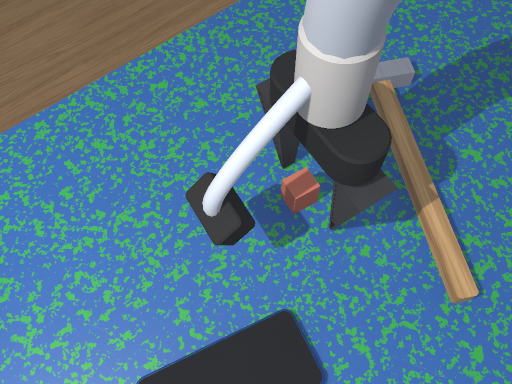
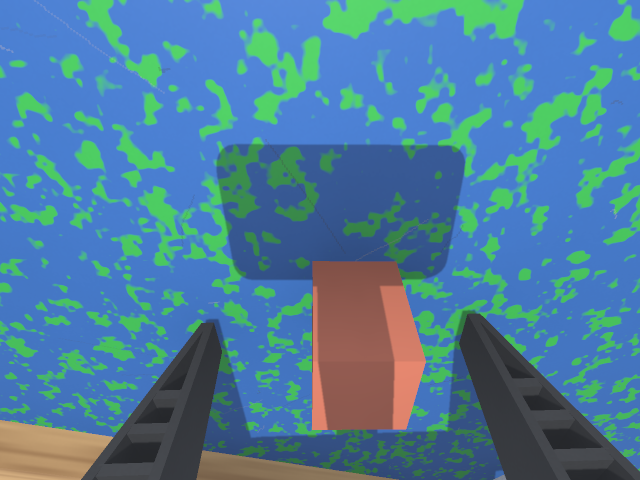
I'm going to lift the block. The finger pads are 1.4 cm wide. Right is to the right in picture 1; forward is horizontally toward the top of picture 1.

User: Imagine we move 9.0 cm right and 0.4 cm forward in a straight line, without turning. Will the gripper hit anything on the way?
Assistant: Yes
